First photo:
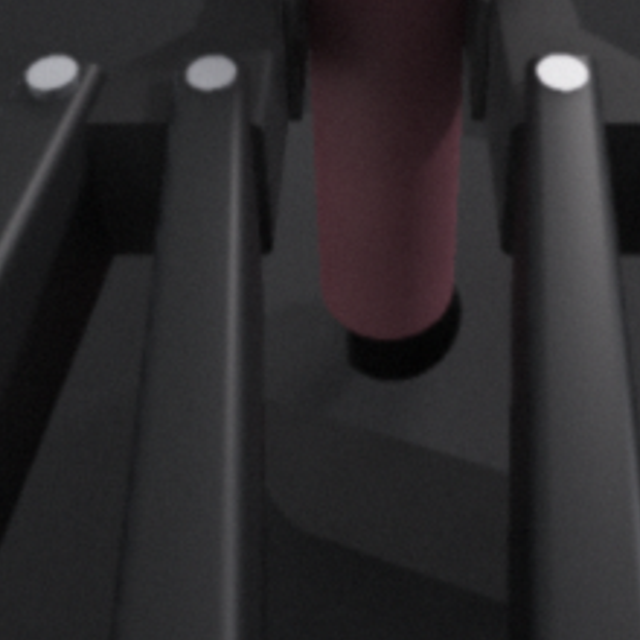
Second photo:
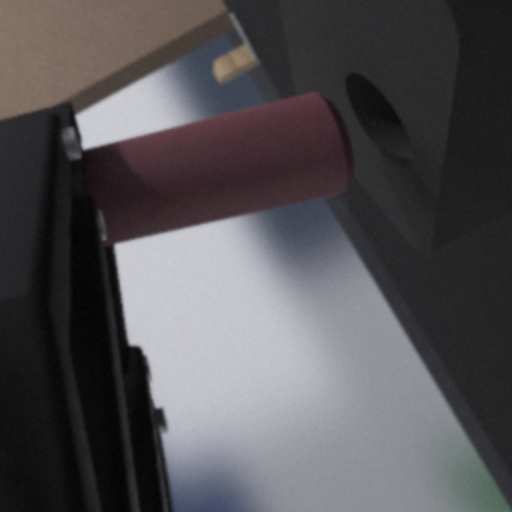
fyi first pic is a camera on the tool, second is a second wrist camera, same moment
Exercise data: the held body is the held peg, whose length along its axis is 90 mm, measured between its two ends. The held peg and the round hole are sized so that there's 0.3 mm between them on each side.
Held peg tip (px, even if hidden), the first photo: (386, 288)
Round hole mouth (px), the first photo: (397, 315)
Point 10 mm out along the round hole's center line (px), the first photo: (384, 282)
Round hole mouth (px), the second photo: (377, 119)
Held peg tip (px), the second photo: (337, 140)
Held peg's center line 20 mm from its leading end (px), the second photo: (233, 164)
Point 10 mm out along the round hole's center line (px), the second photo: (329, 144)
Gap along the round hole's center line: 8.3 mm
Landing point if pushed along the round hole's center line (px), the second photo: (377, 119)
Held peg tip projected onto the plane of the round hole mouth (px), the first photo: (397, 315)

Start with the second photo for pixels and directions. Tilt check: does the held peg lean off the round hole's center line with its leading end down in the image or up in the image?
Down

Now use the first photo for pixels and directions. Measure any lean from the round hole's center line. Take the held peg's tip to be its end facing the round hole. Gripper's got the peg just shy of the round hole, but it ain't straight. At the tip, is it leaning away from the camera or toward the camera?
Toward
